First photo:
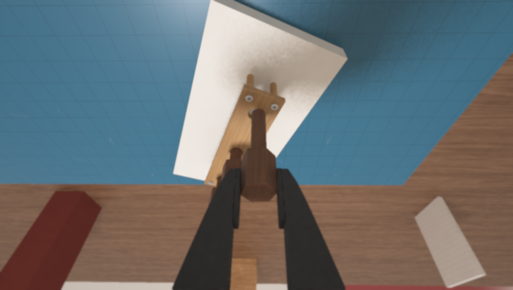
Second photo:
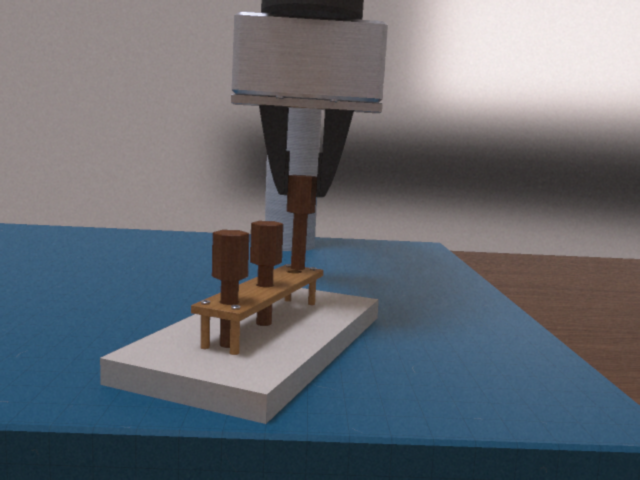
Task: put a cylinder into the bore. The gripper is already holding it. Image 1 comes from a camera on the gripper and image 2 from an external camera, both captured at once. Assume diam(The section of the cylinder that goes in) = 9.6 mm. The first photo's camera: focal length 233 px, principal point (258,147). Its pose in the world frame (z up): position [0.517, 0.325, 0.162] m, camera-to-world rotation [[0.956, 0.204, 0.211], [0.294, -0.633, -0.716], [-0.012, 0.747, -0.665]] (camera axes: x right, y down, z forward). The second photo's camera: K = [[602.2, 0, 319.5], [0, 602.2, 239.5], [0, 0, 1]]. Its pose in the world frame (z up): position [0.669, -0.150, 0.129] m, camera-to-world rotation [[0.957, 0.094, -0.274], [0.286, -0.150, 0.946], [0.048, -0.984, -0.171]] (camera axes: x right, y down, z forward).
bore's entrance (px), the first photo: (255,114)
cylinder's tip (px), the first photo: (258,114)
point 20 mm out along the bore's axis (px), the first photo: (254,135)
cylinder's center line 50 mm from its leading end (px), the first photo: (258,173)
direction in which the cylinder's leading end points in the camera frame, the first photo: [0.00, -0.73, 0.68]
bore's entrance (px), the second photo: (293,271)
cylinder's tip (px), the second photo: (297,268)
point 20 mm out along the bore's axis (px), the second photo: (295,242)
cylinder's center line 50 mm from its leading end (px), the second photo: (301,194)
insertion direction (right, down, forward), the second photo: [-0.05, 0.98, 0.17]
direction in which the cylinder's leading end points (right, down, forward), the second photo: [-0.06, 0.99, 0.15]
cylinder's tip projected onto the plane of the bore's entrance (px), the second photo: (297,271)
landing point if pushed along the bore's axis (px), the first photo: (258,112)

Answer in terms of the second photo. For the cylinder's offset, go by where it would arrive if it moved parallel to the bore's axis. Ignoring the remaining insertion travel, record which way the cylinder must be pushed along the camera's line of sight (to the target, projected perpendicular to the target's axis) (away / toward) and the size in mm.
Toward, 1.7 mm

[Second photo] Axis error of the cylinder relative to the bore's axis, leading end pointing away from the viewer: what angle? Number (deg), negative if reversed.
-1.1

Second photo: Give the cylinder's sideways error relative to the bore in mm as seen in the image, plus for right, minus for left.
+2.4 mm

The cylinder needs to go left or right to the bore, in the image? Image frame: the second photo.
Left

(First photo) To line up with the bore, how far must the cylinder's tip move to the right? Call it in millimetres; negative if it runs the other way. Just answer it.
-2.3

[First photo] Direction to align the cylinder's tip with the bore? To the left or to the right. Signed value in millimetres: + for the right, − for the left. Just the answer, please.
-2.3
